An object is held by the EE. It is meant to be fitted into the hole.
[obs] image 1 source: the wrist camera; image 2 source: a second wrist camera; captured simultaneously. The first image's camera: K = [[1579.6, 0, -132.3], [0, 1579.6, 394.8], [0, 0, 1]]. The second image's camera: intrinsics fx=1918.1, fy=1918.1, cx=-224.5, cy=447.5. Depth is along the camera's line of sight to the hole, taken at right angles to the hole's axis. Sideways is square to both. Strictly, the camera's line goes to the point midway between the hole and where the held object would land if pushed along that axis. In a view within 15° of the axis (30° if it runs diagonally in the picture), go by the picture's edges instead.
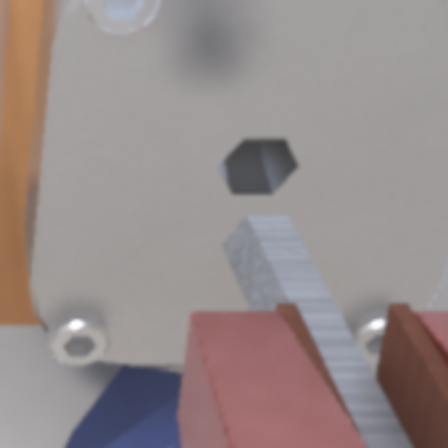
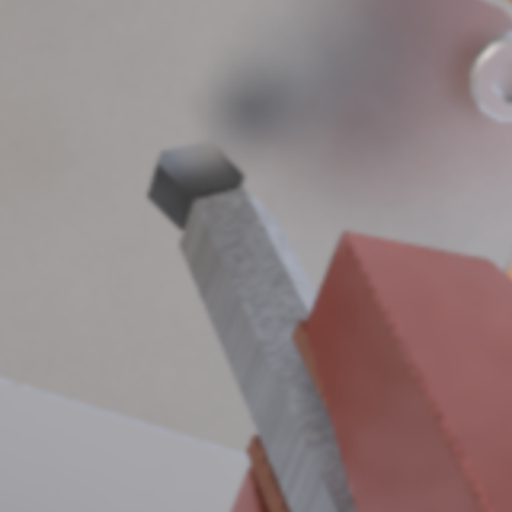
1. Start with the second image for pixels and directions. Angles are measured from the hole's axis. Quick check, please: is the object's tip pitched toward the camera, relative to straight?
Yes
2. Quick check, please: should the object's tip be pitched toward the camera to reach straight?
No
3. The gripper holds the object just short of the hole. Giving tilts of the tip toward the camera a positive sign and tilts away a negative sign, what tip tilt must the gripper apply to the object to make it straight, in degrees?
-2°
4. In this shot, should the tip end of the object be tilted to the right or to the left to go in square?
It should be tilted to the right.
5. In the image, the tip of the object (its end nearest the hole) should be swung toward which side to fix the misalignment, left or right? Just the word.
right
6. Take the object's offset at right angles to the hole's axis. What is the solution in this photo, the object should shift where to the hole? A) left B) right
A
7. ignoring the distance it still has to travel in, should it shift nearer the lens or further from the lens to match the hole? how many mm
further from the lens, 2.3 mm
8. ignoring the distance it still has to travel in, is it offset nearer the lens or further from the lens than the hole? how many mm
nearer the lens, 2.3 mm
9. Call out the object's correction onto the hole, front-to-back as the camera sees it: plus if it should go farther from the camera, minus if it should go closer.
+2.3 mm
